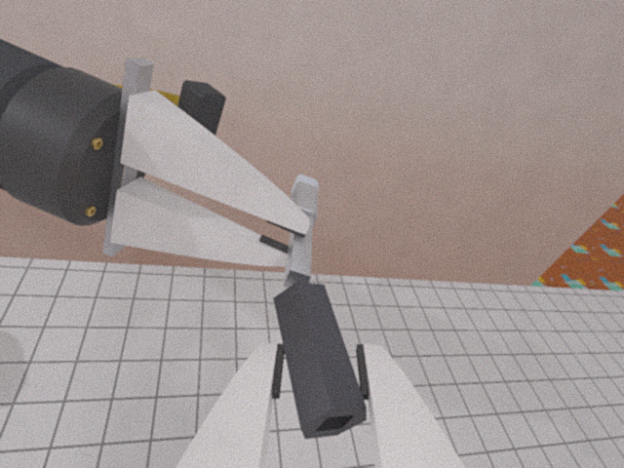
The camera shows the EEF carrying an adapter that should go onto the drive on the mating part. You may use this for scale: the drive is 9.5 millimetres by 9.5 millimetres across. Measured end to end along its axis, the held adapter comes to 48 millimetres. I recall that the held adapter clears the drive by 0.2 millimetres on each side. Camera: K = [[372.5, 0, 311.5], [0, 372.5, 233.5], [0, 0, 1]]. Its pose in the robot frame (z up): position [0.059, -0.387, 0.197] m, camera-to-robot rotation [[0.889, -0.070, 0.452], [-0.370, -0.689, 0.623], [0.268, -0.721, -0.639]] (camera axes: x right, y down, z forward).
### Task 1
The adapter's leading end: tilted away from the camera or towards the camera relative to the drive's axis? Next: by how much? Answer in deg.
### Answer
Towards, 12°
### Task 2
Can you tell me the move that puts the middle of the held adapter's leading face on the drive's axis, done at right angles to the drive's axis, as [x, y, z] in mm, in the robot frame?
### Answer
[-1.9, 0.9, -0.3]
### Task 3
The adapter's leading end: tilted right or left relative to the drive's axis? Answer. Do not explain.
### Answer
Left
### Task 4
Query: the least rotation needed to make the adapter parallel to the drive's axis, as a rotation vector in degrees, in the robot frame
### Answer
[-9, 1, -18]
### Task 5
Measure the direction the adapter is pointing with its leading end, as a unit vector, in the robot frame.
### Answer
[0.15, 0.99, -0.03]
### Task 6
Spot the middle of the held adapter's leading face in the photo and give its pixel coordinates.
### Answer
(300, 299)
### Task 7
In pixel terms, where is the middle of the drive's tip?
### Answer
(296, 281)
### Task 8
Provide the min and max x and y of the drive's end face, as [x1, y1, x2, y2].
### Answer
[282, 269, 311, 293]
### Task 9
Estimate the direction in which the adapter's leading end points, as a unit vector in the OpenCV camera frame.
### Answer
[-0.24, -0.67, 0.70]
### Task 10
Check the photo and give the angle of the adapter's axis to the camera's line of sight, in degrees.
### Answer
54°
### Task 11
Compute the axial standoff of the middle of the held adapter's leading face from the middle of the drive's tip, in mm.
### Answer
11 mm
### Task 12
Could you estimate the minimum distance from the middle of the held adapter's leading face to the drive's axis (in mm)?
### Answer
2 mm
